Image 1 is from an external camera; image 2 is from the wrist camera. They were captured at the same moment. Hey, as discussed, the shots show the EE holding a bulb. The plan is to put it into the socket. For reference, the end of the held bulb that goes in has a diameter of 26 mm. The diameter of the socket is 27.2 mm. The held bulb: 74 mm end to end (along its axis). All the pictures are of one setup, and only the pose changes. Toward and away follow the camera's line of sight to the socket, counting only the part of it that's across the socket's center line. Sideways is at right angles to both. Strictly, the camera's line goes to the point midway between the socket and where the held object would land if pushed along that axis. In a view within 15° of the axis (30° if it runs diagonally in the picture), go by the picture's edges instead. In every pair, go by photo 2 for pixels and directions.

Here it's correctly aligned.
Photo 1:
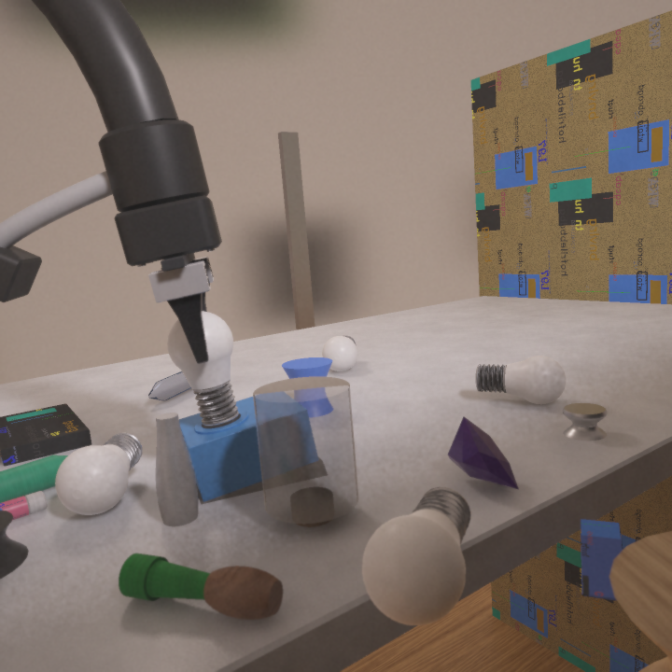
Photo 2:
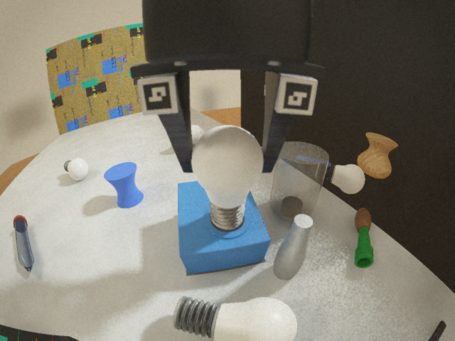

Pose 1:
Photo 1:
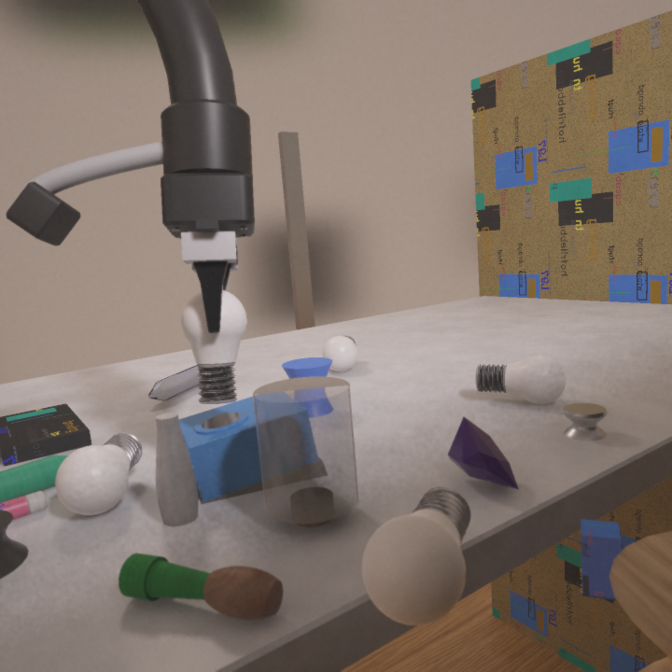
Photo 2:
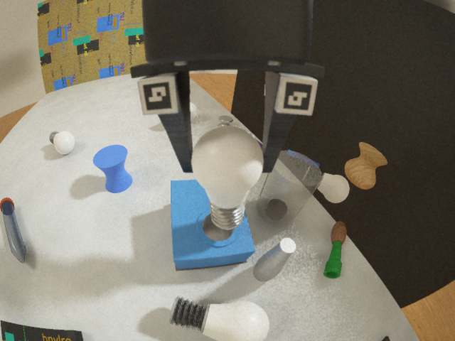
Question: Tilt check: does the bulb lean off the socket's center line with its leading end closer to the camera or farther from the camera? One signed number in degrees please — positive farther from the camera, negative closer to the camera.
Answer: -8.4
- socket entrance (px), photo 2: [218, 226]

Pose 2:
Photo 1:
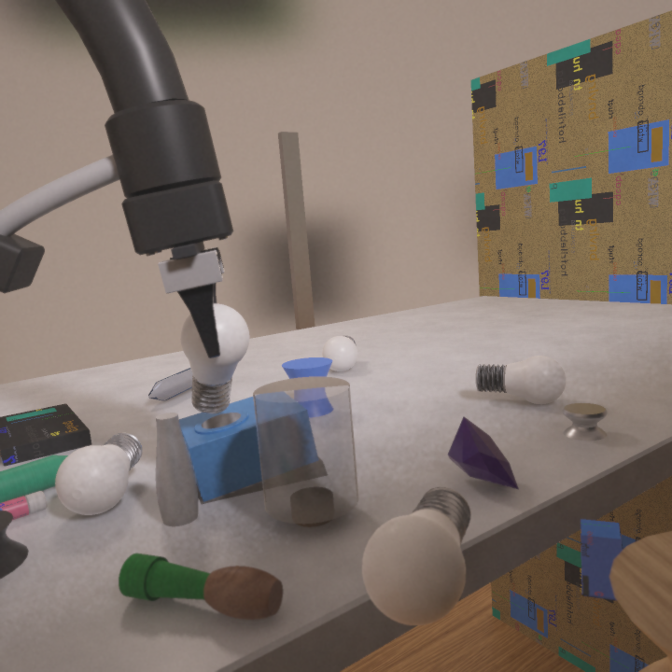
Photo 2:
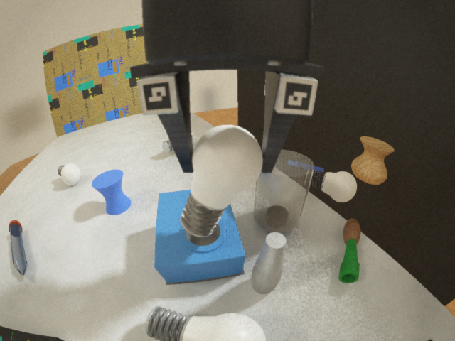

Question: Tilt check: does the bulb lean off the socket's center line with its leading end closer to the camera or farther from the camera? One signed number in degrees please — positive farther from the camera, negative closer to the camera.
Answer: -11.2
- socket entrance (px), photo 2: [203, 231]

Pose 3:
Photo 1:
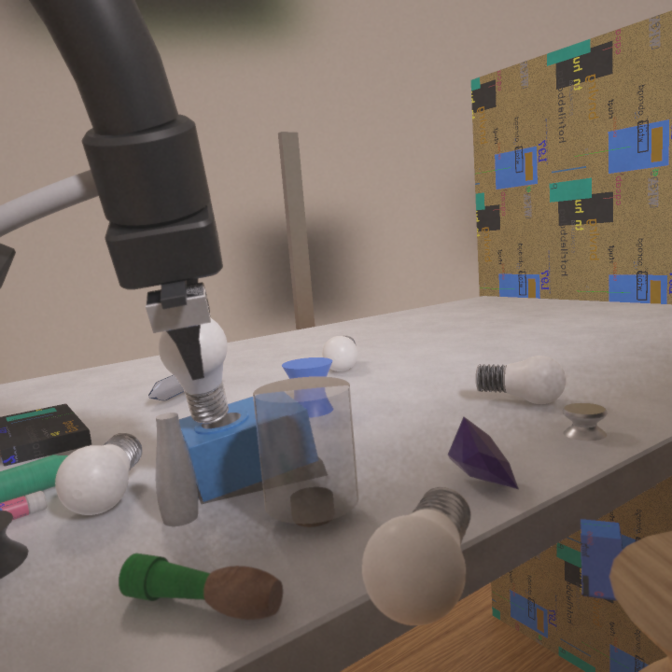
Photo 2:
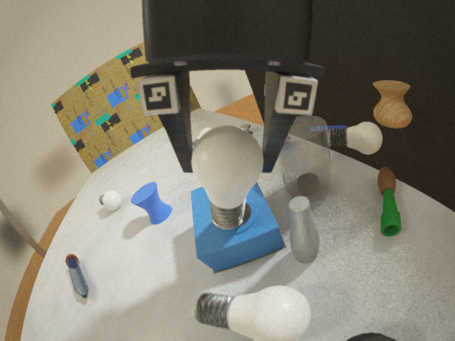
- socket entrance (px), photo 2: [235, 213]

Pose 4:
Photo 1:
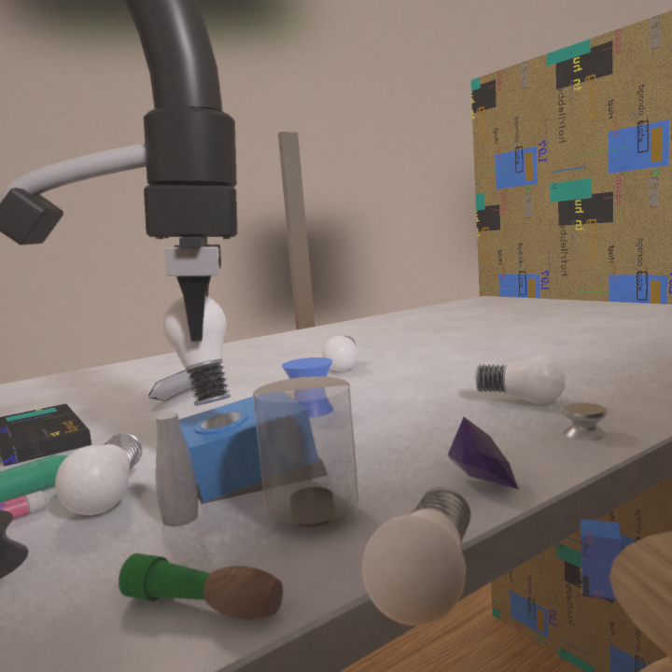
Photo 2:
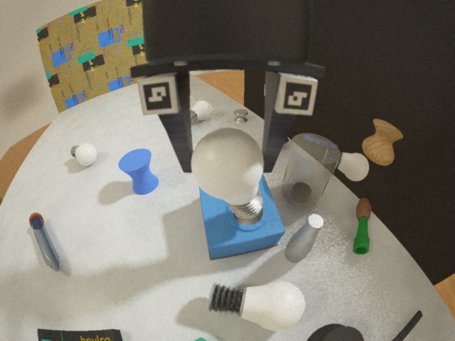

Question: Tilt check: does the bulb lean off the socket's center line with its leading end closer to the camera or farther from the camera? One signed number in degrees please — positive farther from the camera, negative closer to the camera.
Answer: 4.6
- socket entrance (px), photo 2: [247, 211]
